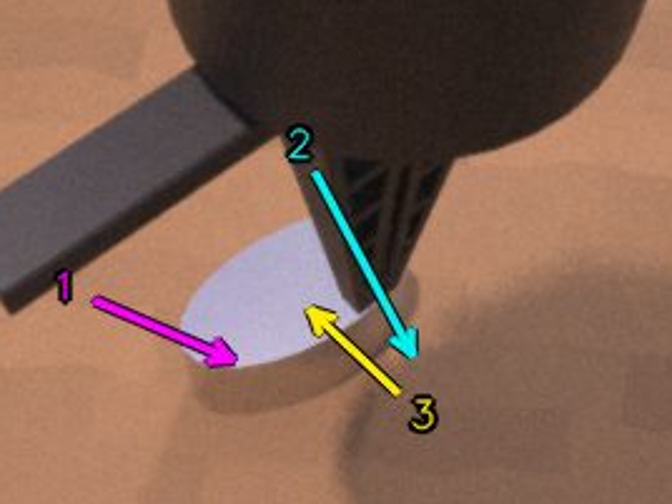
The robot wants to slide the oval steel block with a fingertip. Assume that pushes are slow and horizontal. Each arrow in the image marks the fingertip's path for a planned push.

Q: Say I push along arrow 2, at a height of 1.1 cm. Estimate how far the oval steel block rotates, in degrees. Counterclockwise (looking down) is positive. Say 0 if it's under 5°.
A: -52
